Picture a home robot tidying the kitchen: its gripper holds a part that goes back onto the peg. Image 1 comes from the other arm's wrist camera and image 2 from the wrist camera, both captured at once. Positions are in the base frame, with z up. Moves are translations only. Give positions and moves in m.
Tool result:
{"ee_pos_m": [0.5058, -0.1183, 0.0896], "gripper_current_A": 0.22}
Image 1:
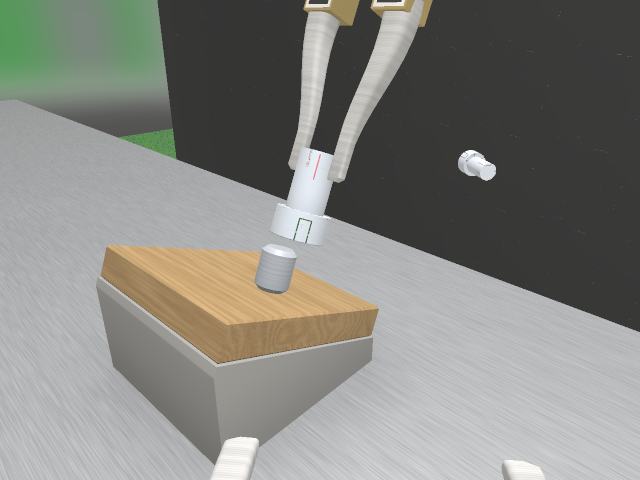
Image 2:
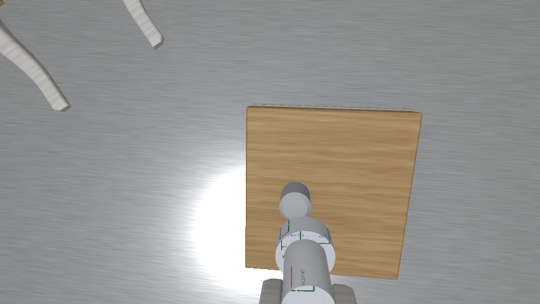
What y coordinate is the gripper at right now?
-0.1183 m
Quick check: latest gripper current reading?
0.22 A
